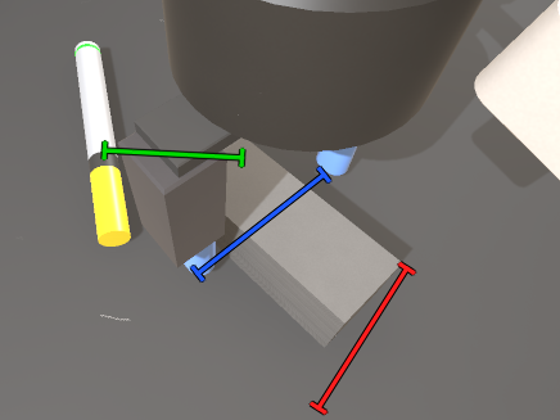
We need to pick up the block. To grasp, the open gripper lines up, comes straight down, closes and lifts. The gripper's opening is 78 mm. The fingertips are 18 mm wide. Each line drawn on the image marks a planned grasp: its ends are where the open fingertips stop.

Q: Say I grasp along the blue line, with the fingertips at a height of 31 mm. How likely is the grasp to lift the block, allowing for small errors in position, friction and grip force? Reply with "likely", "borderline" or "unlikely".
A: likely
